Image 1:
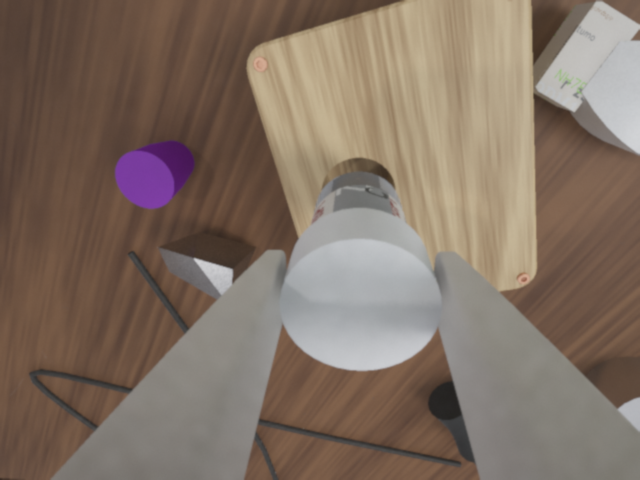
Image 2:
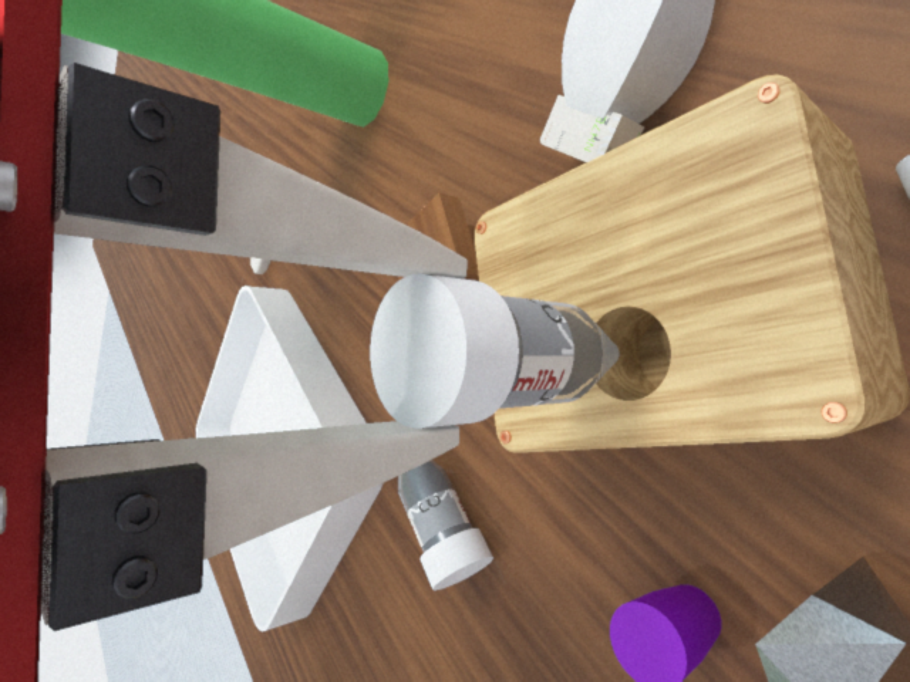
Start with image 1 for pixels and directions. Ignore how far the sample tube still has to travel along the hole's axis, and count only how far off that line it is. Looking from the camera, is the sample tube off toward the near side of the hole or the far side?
Near side
